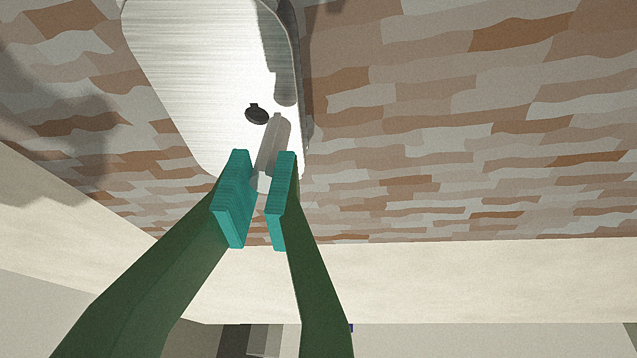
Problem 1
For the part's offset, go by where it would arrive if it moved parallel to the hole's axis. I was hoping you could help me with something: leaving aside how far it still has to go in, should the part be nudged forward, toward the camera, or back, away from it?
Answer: back

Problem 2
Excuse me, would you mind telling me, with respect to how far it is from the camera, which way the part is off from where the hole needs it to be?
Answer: Too near the camera

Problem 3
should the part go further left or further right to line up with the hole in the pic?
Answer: further left

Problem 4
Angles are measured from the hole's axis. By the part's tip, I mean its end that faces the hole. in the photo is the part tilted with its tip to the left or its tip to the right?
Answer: right

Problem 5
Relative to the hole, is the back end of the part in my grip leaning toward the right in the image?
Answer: No

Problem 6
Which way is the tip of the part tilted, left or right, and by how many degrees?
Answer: Right, 2 degrees

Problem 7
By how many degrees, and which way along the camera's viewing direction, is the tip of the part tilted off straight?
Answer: 6° away from the camera

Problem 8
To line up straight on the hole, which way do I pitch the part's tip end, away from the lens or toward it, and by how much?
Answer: Toward the lens, 6°

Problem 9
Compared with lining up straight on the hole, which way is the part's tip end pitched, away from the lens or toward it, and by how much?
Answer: Away from the lens, 6°
